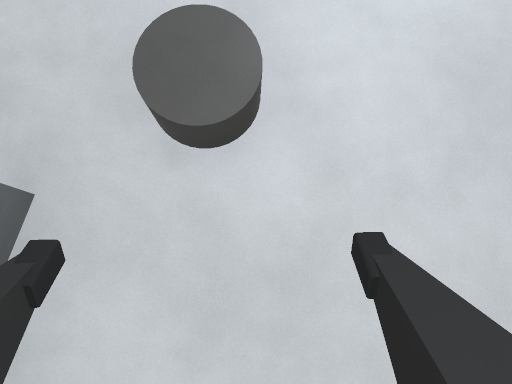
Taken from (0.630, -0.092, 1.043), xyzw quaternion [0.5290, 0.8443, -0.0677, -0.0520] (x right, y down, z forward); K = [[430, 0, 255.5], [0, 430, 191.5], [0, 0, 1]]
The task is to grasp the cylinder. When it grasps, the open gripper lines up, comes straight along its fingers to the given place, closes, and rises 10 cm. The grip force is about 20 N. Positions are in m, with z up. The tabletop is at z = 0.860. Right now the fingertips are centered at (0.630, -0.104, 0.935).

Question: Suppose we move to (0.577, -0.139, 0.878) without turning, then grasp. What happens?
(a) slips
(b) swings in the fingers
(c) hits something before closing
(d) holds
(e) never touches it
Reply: d
